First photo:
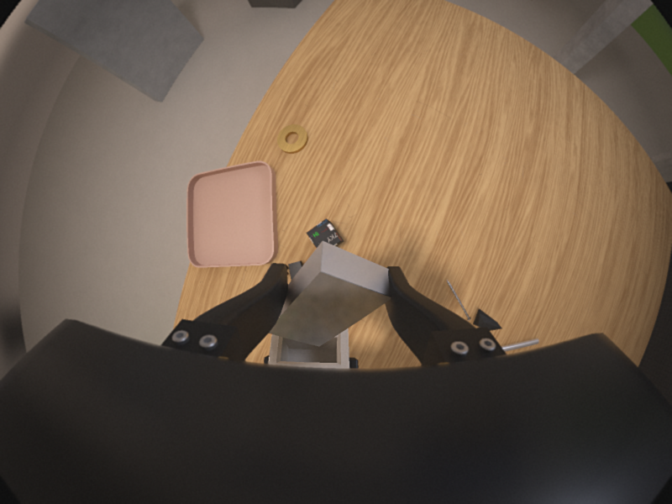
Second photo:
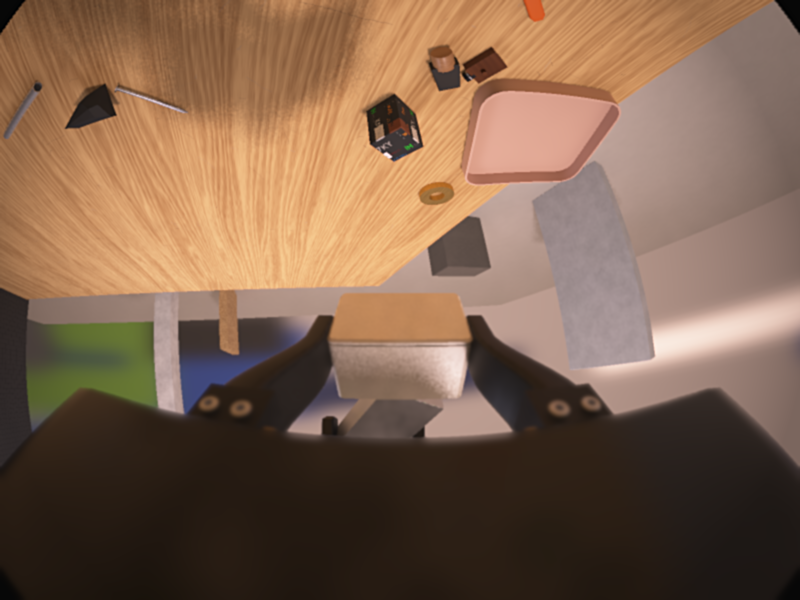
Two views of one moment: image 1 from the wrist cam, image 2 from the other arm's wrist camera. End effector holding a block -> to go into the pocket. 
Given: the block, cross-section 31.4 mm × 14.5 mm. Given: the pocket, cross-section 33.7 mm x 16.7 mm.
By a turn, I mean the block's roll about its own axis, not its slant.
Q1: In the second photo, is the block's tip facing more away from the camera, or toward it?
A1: Toward
